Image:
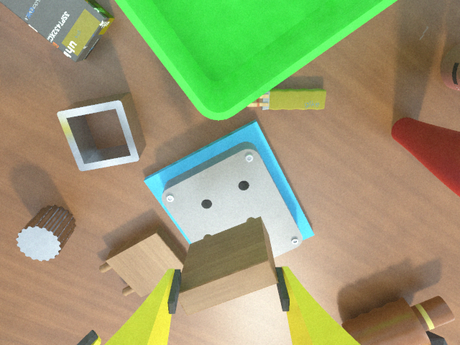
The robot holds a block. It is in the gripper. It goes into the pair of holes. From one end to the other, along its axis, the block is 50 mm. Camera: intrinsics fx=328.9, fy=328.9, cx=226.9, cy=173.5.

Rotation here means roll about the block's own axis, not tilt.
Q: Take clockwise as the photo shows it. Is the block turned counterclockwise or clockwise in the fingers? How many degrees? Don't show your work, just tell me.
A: counterclockwise, 22.7°

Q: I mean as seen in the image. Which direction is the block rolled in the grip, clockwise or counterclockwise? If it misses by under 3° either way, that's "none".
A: counterclockwise

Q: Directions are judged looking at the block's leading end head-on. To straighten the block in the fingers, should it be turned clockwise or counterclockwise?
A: counterclockwise

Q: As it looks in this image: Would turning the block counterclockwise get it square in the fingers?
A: no
